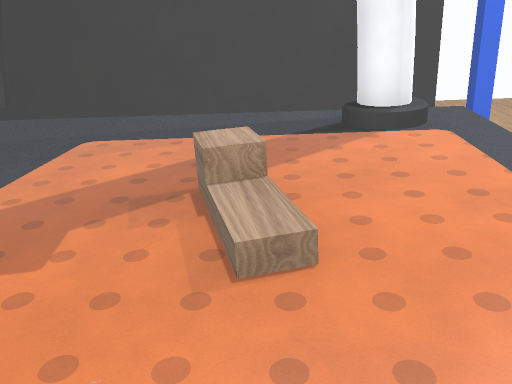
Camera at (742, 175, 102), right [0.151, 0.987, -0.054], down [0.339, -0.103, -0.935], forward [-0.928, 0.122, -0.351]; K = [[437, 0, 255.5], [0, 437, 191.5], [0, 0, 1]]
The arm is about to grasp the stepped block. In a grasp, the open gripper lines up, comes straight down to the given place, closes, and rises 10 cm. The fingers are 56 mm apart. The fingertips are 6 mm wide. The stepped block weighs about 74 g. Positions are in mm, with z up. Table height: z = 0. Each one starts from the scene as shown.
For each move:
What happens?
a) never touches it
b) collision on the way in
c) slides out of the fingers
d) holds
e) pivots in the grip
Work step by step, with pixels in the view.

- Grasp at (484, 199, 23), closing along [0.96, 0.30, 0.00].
Open fingertips: (220, 157) and (256, 179)
Their height above the table: 23 mm
Way in: a finger hits the stepped block at (220, 131).
Answer: b

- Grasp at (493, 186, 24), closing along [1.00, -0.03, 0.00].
Open fingertips: (215, 158) and (219, 187)
Their height above the table: 24 mm
Way in: a finger hits the stepped block at (216, 135).
Answer: b
